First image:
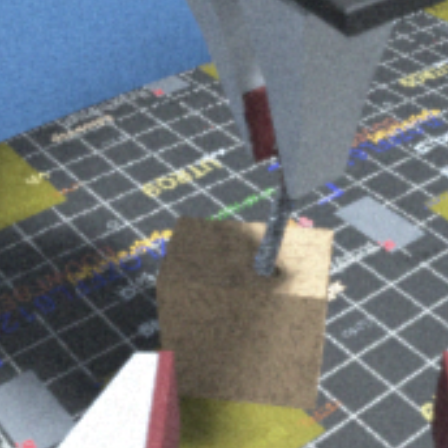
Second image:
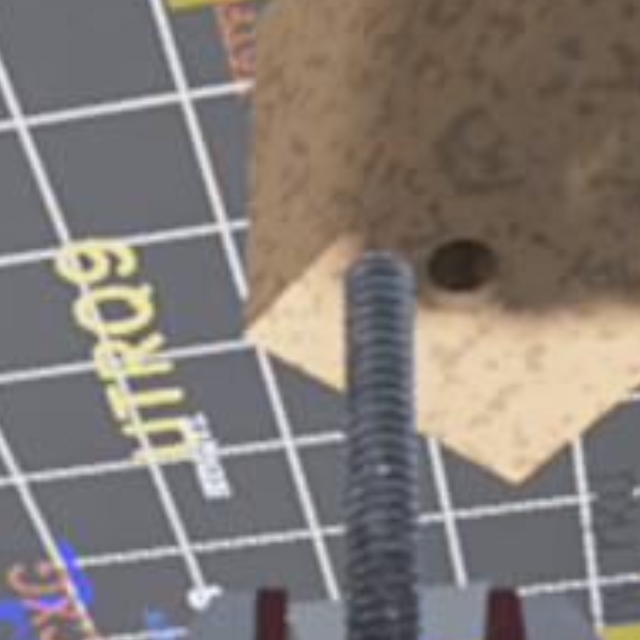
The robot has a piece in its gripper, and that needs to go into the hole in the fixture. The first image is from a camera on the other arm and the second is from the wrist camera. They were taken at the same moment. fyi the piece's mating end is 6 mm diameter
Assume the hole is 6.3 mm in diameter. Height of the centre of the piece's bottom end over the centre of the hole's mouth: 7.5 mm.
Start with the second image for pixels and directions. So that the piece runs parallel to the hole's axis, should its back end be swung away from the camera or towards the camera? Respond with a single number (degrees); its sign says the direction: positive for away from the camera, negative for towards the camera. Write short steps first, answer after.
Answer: Tip at [377, 270]
30 mm back along its center line: [383, 613]
If it were straight, that would be at [388, 555]
The difference has a component of 70.5 px away from the camera
At about 8.69 px/mm, that's 70.5 / 8.69 = 8.1 mm
Its back end leans asin(8.1 / 30) = 16° that way, so its tip points towards the camera
Final answer: -16
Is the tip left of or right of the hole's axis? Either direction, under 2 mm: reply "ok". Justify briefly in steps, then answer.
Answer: Tip at [377, 270], hole at [463, 277]
Gap along the axis ≈ 7.5 mm
Pushed straight in, it lands at [375, 211]
Its miss has a component of 83.3 px left
Scale that way ≈ 11.74 px/mm
Offset = 83.3 / 11.74 = 7.1 mm
Final answer: left
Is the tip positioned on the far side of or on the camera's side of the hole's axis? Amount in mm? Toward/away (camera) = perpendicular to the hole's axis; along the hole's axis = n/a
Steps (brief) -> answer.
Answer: The second image: tip at [377, 270], hole at [463, 277]
The first image: tip at [263, 270], hole at [271, 267]
Let g be the gap along the axis, d the offset away from the second image's camera, and s the offset to the right in the second image
s ≈ -7.1 mm
In the second image it looks -1.2 mm out along the axis: 0.66 g + 0.75 d + 0.03 s = -1.2
In the first image it looks -2.4 mm across the axis (right is positive): 0.82 d - 0.58 s = -2.4
Solving: g = 7.5 mm, d = -7.9 mm
Final answer: camera's side, 7.9 mm
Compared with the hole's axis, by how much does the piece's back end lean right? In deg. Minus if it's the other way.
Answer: -2
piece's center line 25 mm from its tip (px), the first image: [286, 195]
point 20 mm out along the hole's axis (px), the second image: [476, 444]
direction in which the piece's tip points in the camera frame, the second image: [0.00, -0.91, 0.42]
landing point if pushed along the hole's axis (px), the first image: [262, 289]
